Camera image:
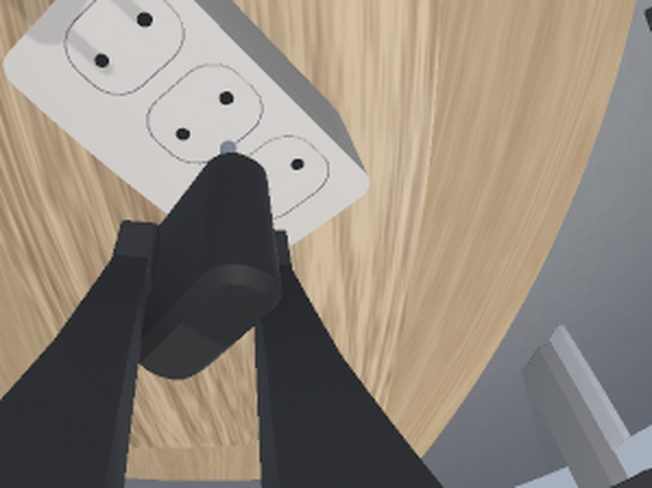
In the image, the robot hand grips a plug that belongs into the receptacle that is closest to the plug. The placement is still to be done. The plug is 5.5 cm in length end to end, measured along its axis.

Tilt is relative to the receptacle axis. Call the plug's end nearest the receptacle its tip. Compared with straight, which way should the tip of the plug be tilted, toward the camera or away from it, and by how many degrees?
Toward the camera, 2°

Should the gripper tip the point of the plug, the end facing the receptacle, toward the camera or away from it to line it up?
Toward the camera

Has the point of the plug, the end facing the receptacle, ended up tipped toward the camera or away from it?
Away from it

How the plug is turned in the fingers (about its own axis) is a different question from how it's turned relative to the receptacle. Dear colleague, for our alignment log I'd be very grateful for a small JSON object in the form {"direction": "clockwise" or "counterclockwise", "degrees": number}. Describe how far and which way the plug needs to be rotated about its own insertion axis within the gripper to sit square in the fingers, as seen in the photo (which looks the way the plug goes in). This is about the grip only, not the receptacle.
{"direction": "counterclockwise", "degrees": 29}

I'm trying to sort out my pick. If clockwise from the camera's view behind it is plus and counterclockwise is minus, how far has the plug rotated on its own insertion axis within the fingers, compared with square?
29°

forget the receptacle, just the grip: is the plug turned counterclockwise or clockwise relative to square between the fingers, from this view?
clockwise

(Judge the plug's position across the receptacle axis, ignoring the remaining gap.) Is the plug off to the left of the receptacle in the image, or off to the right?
It's off to the right.

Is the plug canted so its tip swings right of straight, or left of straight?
Right

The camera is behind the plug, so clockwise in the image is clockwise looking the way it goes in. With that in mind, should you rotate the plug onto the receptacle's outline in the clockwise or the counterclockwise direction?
Rotate it in the clockwise direction.
